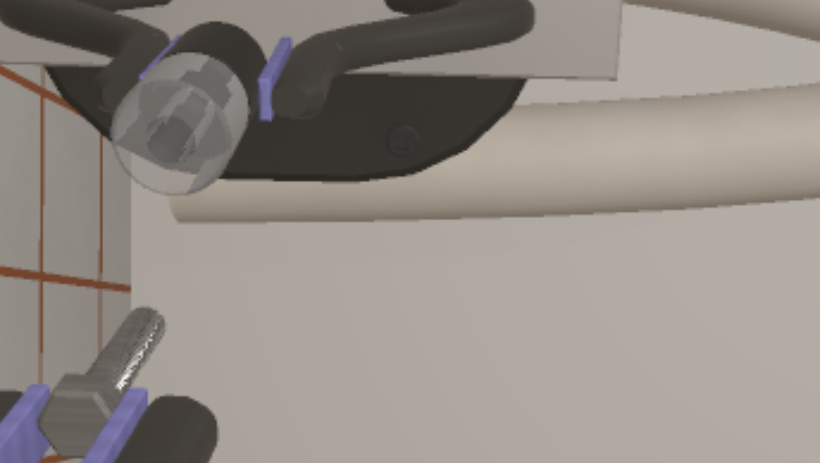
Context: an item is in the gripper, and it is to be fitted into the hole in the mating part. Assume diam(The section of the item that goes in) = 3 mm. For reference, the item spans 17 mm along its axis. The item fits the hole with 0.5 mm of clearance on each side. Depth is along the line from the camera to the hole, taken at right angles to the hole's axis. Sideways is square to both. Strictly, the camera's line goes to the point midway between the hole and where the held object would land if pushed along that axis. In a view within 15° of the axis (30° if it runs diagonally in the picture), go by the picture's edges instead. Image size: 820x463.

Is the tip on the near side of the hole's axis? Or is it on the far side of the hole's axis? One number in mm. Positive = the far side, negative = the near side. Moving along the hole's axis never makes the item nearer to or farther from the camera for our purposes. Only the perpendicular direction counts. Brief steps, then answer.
Tip at [146, 324], hole at [170, 140]
Gap along the axis ≈ 14.7 mm
Pushed straight in, it lands at [181, 256]
Its miss has a component of 94.8 px to the far side
Scale that way ≈ 11.33 px/mm
Offset = 94.8 / 11.33 = 8.4 mm
So: 8.4
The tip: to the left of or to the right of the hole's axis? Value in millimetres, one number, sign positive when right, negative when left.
5.6
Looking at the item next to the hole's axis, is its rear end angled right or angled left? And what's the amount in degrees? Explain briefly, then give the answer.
Tip at [146, 324]
10 mm back along its center line: [108, 380]
If it were straight, that would be at [116, 382]
The difference has a component of 8.3 px left
At about 15.23 px/mm, that's 8.3 / 15.23 = 0.5 mm
Its rear end leans asin(0.5 / 10) = 3° that way, so its tip points right
So: 3° left
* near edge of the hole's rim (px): [182, 119]
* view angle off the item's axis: 27°
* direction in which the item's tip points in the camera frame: [0.03, -0.36, 0.93]
